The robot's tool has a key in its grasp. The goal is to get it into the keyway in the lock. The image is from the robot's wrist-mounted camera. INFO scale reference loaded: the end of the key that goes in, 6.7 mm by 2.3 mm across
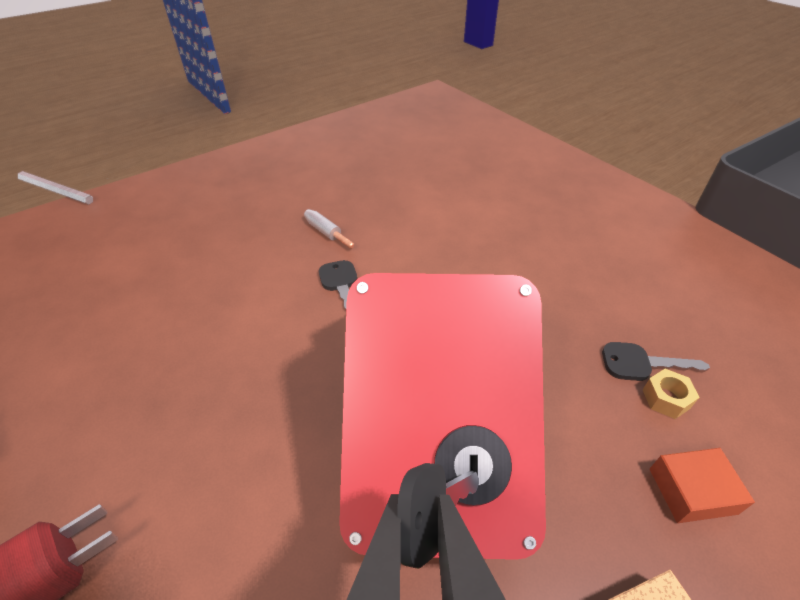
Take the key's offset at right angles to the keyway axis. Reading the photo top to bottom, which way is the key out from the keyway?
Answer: Toward the bottom
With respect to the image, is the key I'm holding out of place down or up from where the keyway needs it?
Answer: down
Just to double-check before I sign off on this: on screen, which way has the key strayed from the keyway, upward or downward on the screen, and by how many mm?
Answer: Downward, 4.2 mm
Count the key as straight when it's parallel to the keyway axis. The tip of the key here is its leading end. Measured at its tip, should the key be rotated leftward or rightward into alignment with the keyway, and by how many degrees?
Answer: Leftward, 26°
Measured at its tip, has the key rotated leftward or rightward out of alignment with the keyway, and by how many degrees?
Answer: Rightward, 26°
